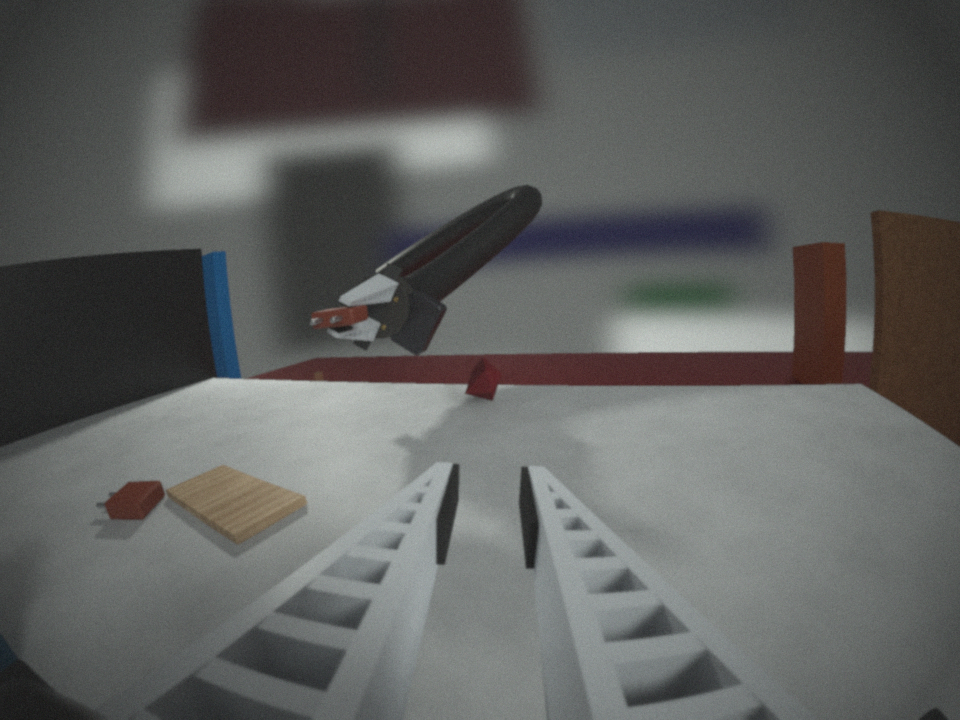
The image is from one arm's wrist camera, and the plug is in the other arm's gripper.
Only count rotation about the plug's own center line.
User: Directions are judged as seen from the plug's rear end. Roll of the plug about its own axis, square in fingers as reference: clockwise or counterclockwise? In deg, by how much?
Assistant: clockwise, 31.4 degrees

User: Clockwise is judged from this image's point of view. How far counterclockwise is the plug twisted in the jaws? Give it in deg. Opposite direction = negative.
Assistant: 31.4

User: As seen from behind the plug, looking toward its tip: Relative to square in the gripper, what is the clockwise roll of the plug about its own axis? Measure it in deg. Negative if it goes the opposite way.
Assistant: 31.4

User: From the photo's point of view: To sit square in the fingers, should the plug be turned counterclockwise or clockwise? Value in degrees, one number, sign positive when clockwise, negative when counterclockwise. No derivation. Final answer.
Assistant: 31.4
